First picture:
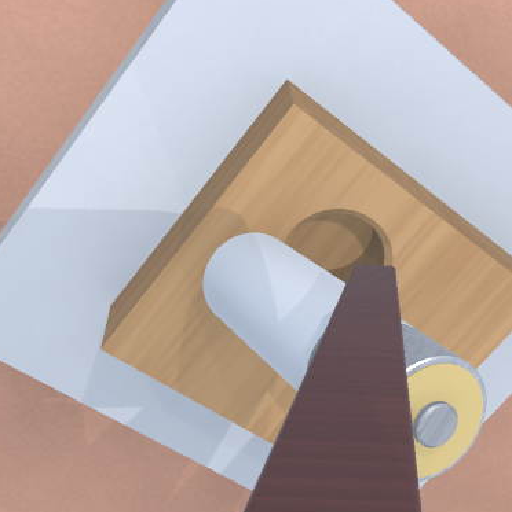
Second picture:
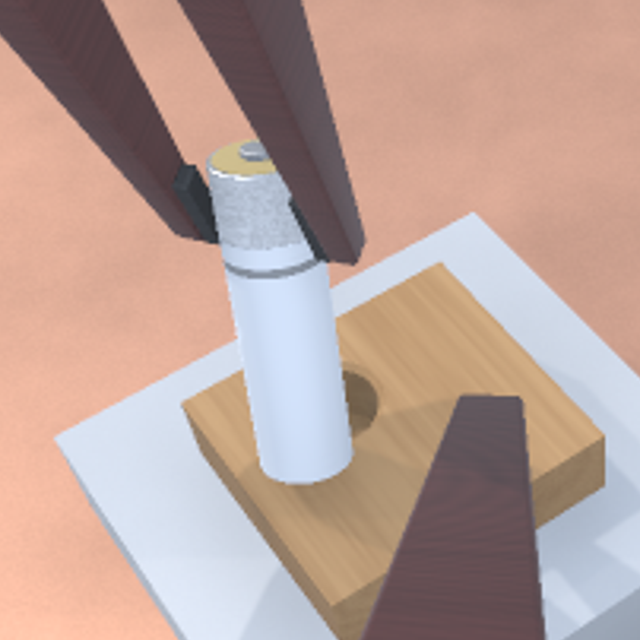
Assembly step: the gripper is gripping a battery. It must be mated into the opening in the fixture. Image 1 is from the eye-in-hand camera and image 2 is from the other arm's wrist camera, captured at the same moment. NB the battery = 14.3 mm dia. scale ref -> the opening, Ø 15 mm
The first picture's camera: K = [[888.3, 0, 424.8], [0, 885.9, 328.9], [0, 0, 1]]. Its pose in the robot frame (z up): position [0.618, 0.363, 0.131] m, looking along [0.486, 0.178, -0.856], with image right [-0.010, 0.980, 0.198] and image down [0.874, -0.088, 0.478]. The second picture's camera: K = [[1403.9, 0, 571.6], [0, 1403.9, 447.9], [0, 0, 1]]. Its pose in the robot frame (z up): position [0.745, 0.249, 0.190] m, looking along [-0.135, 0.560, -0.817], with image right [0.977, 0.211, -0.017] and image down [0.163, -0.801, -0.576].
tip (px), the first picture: [249, 279]
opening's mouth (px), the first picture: [336, 262]
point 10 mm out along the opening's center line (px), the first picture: [344, 291]
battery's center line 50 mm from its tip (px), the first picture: [432, 421]
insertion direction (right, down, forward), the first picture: [-0.20, -0.48, 0.86]
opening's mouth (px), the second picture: [332, 402]
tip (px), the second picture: [307, 459]
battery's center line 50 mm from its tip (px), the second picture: [258, 155]
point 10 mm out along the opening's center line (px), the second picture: [322, 363]
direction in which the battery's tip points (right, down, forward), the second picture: [0.03, 0.83, 0.55]
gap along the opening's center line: 2.5 mm
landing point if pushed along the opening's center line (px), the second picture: [309, 468]
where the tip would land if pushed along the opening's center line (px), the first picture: [249, 272]

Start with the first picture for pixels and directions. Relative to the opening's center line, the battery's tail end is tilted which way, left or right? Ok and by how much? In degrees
right, 21 deg

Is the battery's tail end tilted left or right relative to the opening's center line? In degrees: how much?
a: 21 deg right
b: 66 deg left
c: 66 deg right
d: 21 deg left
a

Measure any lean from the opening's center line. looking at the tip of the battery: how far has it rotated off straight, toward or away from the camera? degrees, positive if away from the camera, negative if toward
+3°

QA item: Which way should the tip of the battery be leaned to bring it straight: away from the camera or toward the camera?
The tip should be leaned 3° toward the camera.

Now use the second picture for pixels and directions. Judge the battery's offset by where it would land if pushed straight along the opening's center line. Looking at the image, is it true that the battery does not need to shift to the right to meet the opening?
No

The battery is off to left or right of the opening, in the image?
Left
